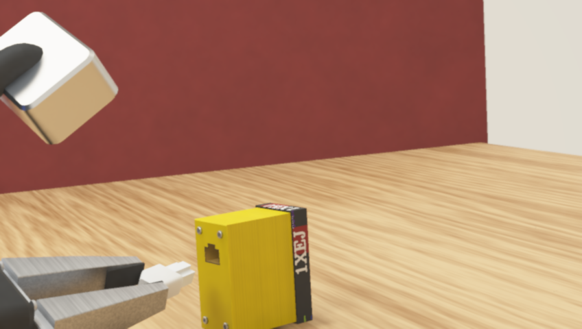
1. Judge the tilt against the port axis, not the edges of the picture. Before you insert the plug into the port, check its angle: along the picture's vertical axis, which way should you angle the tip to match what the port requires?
Down
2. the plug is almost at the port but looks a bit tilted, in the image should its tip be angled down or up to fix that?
its tip should be angled down.
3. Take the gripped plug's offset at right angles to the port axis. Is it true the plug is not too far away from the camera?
No
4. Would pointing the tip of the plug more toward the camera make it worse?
No
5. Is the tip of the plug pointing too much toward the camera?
No
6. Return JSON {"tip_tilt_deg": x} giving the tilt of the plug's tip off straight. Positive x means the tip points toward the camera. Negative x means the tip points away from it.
{"tip_tilt_deg": -24}
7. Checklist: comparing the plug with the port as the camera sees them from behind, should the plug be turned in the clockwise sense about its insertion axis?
No
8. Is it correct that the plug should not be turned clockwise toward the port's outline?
Yes
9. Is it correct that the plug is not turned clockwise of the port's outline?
No
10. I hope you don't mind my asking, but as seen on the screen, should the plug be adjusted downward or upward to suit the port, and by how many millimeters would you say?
Upward, 5.5 mm
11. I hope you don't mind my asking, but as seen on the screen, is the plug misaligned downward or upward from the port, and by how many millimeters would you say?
Downward, 5.5 mm
